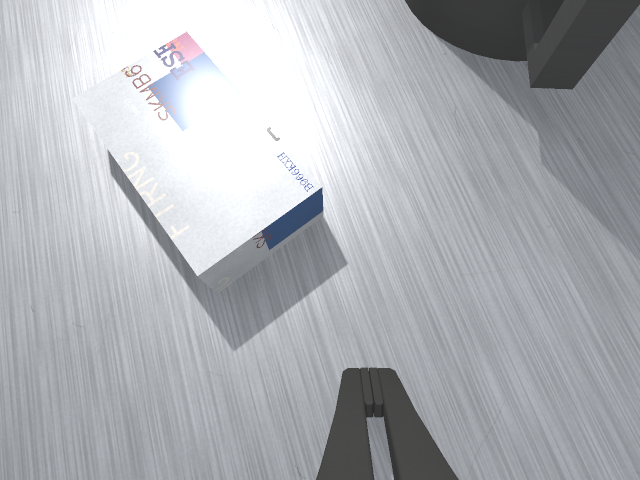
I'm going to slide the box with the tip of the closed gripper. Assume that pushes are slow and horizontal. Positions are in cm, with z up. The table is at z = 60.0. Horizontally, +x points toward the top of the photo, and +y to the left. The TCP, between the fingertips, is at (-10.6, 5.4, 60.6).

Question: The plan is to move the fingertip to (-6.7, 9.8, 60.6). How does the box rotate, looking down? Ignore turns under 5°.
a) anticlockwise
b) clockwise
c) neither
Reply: b
